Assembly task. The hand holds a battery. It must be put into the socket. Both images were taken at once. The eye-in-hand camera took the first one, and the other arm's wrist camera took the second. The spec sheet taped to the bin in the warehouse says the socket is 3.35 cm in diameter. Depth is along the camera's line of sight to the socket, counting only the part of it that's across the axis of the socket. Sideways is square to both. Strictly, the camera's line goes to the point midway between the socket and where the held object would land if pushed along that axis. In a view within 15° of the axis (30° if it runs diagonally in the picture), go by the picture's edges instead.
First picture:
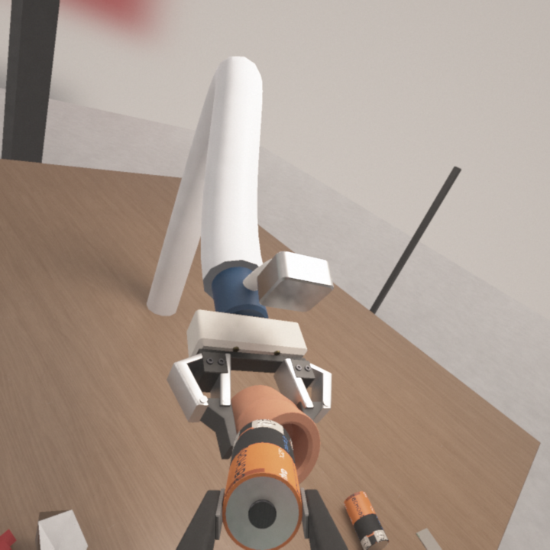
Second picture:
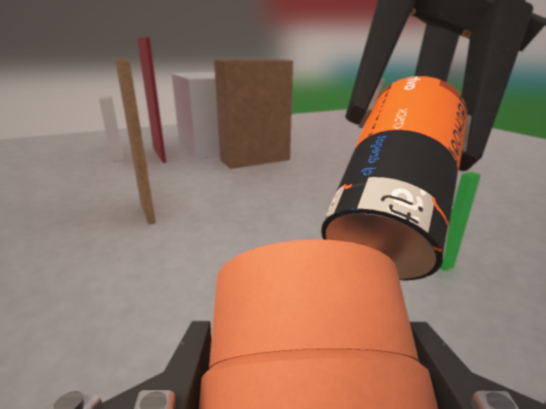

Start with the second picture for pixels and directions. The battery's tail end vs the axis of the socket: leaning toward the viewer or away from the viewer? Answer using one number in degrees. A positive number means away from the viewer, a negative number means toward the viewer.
7
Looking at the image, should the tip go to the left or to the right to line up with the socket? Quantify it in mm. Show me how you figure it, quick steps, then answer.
Tip at (377, 248), socket at (305, 281)
Gap along the axis ≈ 6.8 mm
Pushed straight in, it lands at (381, 271)
Its miss has a component of 77.0 px to the right
Scale that way ≈ 3.72 px/mm
Offset = 77.0 / 3.72 = 20.7 mm
Answer: Left, 20.7 mm
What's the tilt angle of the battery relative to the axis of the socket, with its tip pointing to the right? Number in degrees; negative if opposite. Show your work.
Tip at (377, 248)
50 mm back along its center line: (411, 135)
If it were straight, that would be at (350, 125)
The difference has a component of 59.3 px to the right
At about 2.91 px/mm, that's 59.3 / 2.91 = 20.4 mm
Its tail end leans asin(20.4 / 50) = 24° that way, so its tip points to the left
Answer: -24
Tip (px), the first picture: (262, 448)
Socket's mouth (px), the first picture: (286, 452)
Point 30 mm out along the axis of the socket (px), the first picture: (312, 478)
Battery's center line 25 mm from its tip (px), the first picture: (262, 470)
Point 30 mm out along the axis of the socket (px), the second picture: (299, 194)
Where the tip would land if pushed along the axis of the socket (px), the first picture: (257, 443)
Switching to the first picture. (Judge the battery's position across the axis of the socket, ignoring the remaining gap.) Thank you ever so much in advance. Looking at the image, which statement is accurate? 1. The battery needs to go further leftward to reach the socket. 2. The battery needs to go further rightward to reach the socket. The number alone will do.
2
